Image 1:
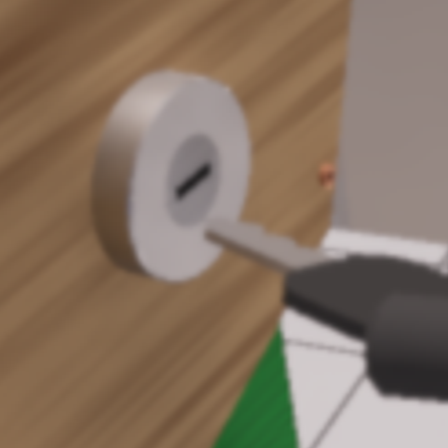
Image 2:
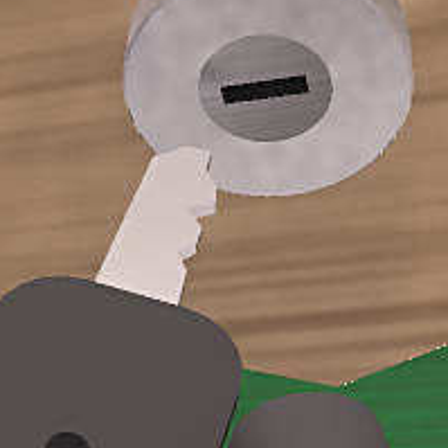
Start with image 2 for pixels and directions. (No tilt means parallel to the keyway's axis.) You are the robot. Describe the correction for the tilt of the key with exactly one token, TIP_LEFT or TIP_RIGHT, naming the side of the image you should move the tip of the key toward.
TIP_LEFT
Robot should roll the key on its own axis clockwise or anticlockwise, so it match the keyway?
anticlockwise
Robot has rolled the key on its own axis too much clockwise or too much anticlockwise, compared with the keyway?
clockwise
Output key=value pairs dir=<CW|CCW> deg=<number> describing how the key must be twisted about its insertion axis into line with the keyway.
dir=CCW deg=17
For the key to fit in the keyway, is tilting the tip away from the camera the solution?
Yes
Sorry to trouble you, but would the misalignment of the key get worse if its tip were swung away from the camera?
No
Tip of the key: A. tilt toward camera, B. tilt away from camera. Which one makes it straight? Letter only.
B
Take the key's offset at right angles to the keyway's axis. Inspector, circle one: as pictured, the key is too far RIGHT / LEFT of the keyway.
Left
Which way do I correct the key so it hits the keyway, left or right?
right
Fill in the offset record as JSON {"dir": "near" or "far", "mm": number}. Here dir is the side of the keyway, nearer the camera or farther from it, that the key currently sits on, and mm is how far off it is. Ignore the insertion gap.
{"dir": "far", "mm": 3.4}
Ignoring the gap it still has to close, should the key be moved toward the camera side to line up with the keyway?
Yes
